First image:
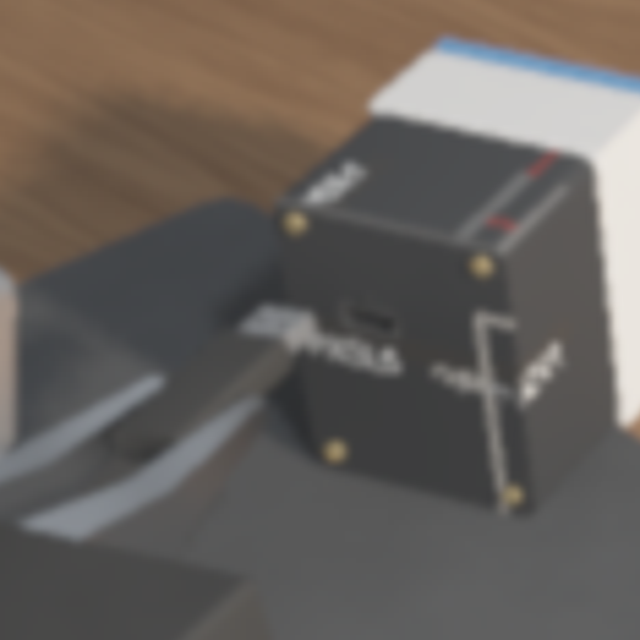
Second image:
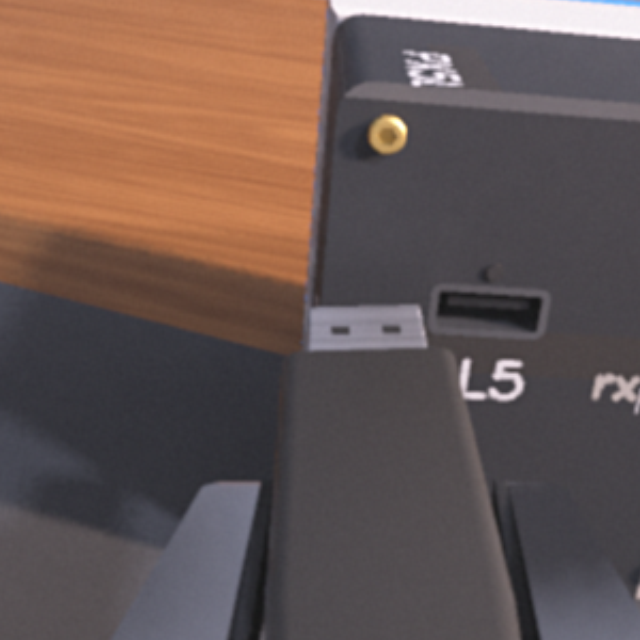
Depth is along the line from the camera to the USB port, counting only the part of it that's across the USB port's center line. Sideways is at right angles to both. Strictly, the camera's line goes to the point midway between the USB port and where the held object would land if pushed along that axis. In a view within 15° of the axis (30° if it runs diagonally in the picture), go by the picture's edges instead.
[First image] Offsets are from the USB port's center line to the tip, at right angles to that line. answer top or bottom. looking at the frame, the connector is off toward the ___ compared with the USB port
top
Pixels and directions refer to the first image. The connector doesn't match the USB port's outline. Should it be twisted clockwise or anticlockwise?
clockwise
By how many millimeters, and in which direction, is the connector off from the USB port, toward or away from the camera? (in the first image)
9.9 mm away from the camera
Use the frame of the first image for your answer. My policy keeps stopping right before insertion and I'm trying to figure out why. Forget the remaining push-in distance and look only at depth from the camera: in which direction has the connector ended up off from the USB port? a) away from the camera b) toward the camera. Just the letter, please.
a
